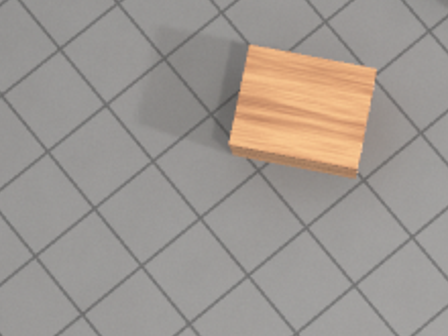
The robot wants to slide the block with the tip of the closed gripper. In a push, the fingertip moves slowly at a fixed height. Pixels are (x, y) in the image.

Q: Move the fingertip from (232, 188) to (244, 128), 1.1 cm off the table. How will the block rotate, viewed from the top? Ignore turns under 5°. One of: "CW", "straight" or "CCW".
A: CW
